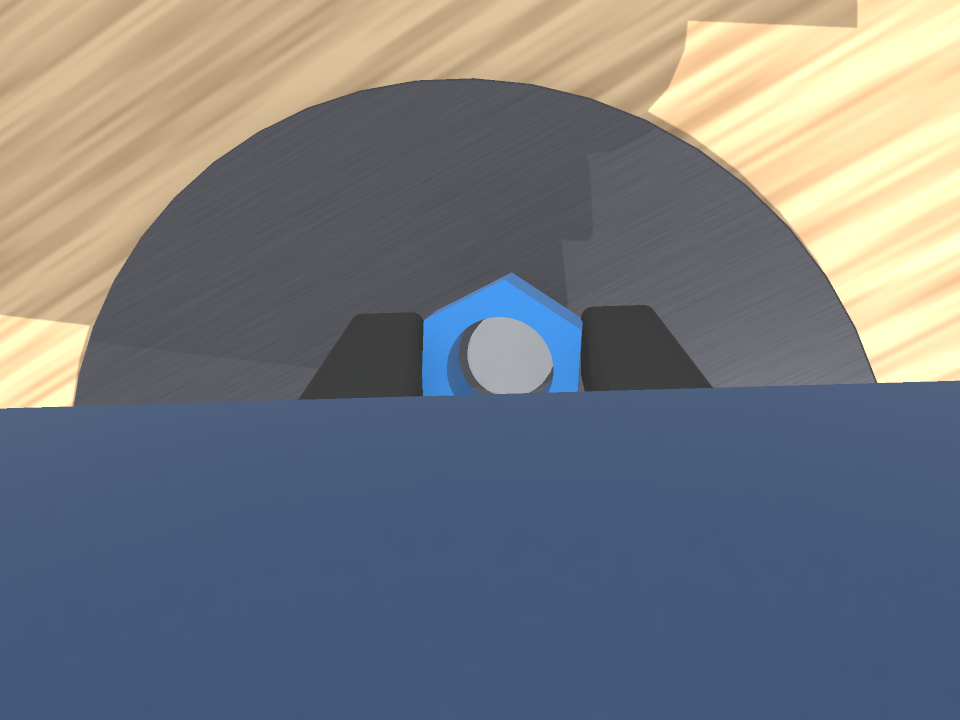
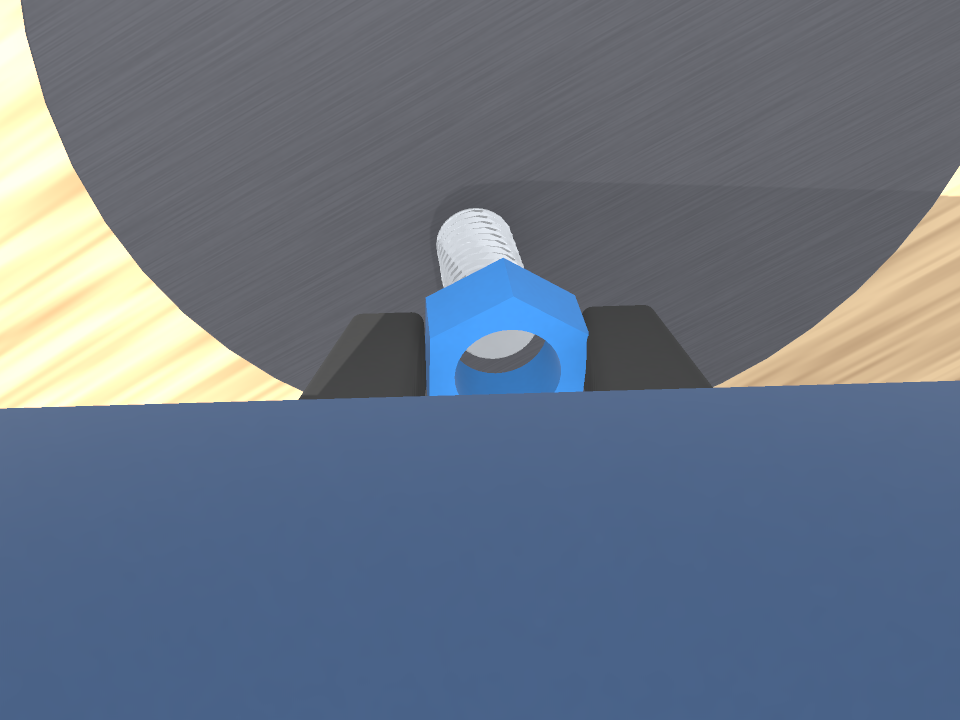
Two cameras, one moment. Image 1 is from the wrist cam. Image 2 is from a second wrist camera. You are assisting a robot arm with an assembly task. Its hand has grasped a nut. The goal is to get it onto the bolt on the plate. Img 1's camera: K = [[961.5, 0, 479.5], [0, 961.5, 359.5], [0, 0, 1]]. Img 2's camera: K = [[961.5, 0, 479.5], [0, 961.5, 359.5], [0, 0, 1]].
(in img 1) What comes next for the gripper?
It's lined up and straight, so guide it straight on.
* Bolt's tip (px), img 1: (509, 355)
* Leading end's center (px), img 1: (507, 355)
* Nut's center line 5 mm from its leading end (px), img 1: (503, 363)
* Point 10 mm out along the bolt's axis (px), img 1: (497, 371)
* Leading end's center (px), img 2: (498, 331)
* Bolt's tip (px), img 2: (496, 324)
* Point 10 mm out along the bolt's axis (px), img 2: (510, 375)
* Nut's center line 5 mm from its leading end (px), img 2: (503, 356)
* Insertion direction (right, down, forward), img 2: [-0.13, -0.55, 0.82]
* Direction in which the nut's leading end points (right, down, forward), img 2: [-0.10, -0.55, 0.83]
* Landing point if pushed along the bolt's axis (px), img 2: (496, 325)
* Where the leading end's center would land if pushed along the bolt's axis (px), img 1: (509, 353)
